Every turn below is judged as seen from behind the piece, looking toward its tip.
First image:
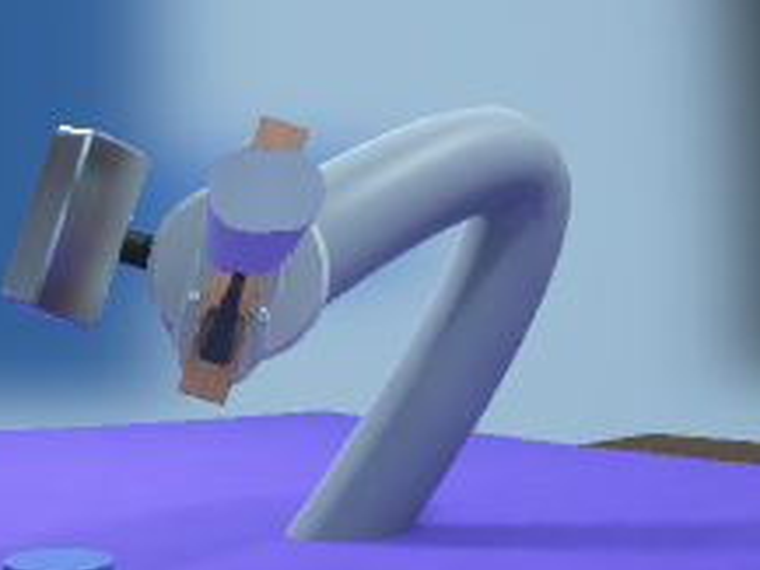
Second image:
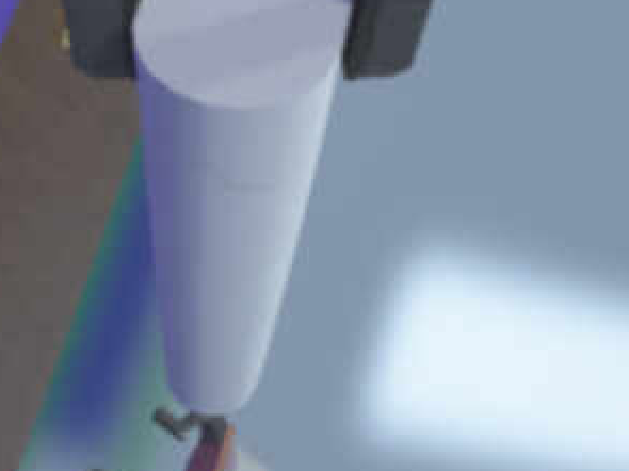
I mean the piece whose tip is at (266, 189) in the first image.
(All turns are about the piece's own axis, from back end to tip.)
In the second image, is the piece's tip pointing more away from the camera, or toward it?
Away

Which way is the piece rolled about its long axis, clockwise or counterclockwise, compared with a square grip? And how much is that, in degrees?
Clockwise, 18 degrees

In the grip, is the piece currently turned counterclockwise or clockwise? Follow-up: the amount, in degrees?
Clockwise, 18 degrees

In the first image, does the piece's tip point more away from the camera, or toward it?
Toward
